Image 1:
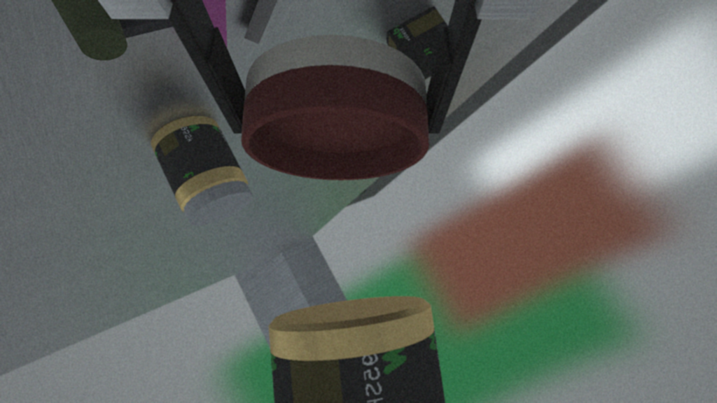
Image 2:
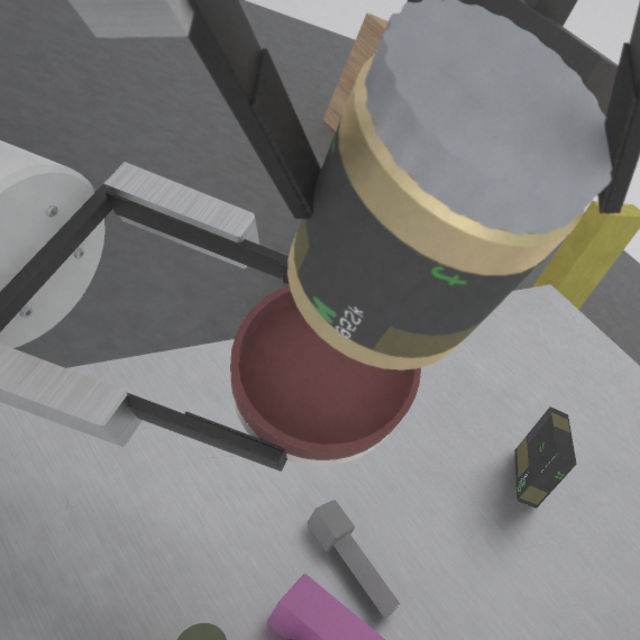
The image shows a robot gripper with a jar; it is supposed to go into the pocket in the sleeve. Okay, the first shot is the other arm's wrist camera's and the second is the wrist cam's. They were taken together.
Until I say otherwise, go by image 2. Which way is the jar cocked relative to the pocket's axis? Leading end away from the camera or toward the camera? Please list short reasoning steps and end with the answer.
If it were straight, the jar would be seen about 31° from end-on
It's seen about 38° from end-on
Its tail end leans 38 - 31 = 7° away from the camera, so its leading end points toward the camera
So: toward
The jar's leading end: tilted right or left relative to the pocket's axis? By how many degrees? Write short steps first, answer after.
Leading end at (384, 285)
50 mm back along its center line: (448, 188)
If it were straight, that would be at (426, 194)
The difference has a component of 18.7 px right
At about 3.89 px/mm, that's 18.7 / 3.89 = 4.8 mm
Its tail end leans asin(4.8 / 50) = 6° that way, so its leading end points left
So: left, 6 deg
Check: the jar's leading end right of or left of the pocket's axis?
right
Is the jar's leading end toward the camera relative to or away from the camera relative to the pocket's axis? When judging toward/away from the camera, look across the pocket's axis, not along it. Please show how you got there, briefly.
Image 2: leading end at (384, 285), pocket at (331, 359)
Image 1: leading end at (349, 308), pocket at (336, 152)
Let g be the gap along the axis, d the offset away from image 2's camera, and s the offset to the right in image 2
s ≈ 7.0 mm
In image 2 it looks 28.4 mm out along the axis: 0.38 g + 0.92 d - 0.03 s = 28.4
In image 1 it looks 60.1 mm out along the axis: 0.93 g - 0.05 d + 0.37 s = 60.1
Solving: g = 62.1 mm, d = 5.4 mm
So: away
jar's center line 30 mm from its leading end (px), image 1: (358, 389)
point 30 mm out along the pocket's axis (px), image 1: (335, 223)
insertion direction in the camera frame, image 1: [0.00, -0.97, 0.25]
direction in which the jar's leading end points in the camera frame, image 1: [-0.12, -0.98, 0.16]
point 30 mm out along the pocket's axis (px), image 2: (343, 330)
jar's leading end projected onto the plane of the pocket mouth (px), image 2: (352, 355)
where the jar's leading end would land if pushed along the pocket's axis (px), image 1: (350, 158)
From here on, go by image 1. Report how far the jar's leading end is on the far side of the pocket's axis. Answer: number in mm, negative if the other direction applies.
6.4
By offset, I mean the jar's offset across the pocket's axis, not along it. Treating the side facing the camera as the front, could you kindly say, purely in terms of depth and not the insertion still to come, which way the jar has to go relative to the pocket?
Toward the front
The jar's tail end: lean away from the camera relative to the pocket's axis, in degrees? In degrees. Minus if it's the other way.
5
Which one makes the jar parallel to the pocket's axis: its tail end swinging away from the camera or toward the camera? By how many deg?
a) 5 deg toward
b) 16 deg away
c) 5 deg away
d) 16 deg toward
a
